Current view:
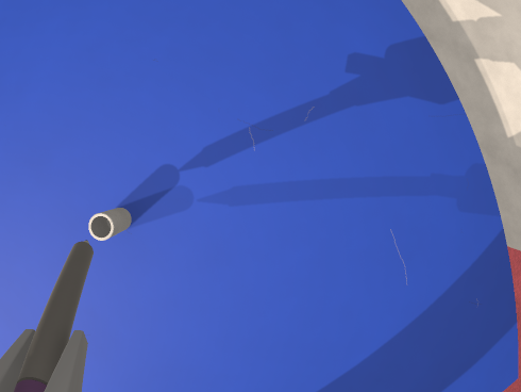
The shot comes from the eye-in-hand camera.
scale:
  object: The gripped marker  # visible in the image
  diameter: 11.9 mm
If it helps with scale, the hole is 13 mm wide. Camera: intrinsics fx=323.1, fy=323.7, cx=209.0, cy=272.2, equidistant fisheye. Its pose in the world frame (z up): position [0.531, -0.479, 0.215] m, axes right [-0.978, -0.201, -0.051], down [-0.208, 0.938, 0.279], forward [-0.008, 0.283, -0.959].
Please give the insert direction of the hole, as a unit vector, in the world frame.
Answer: [0.00, 0.00, -1.00]

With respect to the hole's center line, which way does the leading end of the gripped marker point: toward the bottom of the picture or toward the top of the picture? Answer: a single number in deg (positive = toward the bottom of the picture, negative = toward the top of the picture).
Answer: -15

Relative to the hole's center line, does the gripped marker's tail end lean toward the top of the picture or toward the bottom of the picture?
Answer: down

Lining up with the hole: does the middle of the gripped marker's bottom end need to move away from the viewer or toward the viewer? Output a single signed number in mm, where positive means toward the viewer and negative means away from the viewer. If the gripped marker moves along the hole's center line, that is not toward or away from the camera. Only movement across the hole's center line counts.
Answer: 6

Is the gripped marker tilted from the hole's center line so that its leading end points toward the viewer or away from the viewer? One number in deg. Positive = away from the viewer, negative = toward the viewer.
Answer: 10

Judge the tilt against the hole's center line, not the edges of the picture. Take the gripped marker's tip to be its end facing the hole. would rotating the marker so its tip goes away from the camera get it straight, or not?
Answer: no

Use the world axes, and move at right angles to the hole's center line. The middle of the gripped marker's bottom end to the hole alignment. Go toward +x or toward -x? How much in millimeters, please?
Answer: -x, 3 mm
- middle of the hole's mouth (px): (100, 226)
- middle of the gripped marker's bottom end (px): (87, 240)
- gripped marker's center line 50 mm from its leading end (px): (70, 284)
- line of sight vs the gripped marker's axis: 23 degrees
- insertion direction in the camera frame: [0.05, -0.28, 0.96]
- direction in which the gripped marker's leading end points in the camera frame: [-0.19, -0.45, 0.87]
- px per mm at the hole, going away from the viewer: 1.5
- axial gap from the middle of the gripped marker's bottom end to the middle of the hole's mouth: 12 mm
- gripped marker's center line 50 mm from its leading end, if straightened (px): (41, 263)
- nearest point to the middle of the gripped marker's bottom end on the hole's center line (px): (93, 230)
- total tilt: 18 degrees
